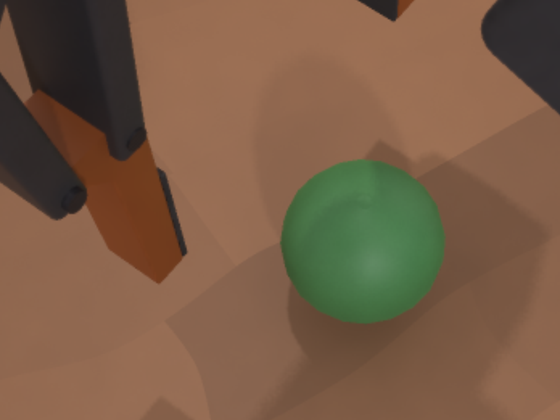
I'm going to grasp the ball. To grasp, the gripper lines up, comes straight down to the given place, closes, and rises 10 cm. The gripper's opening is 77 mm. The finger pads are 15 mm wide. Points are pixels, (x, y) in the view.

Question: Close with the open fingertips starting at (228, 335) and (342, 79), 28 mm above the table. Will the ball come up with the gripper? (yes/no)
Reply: no
